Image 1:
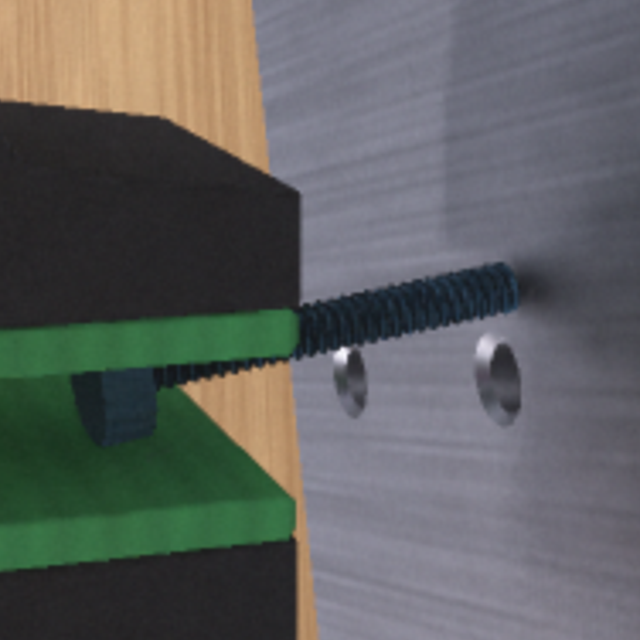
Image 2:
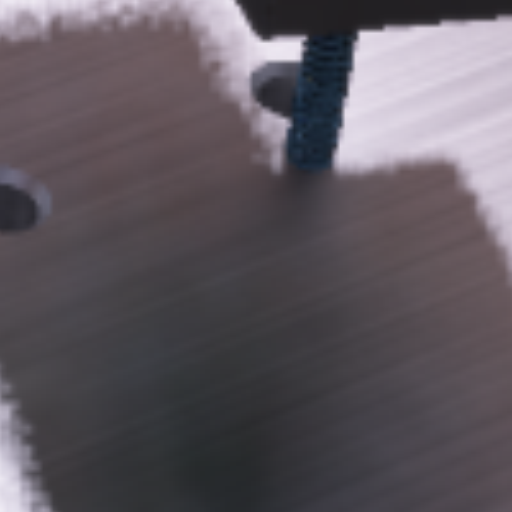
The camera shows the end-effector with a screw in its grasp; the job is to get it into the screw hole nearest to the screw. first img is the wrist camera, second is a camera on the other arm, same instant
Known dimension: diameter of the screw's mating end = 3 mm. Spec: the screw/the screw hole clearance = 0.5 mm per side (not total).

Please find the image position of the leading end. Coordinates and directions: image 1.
(507, 286)
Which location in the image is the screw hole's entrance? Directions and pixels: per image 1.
(497, 379)
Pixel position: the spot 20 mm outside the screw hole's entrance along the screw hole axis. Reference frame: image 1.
(177, 410)
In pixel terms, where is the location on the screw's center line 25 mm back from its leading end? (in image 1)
(97, 376)
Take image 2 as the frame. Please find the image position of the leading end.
(309, 157)
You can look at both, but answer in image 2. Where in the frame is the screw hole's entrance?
(294, 90)
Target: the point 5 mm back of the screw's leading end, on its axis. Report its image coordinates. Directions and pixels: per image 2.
(322, 85)
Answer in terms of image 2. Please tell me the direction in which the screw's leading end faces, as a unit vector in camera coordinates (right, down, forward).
[-0.03, 0.86, 0.51]
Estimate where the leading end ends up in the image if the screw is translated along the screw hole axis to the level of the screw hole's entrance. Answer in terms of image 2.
(308, 161)
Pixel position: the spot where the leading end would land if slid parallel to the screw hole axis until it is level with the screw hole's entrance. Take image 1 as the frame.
(512, 285)
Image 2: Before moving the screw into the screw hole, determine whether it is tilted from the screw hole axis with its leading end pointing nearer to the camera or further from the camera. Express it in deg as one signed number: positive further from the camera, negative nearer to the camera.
-6
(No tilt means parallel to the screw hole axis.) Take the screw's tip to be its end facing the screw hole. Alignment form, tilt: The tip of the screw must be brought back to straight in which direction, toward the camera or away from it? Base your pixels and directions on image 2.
The tip must be brought back 6° away from the camera.
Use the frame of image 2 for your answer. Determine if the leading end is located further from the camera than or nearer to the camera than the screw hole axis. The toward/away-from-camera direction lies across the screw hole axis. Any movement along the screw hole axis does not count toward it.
nearer
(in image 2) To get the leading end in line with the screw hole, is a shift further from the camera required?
yes
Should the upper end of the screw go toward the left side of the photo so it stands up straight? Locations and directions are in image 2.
No
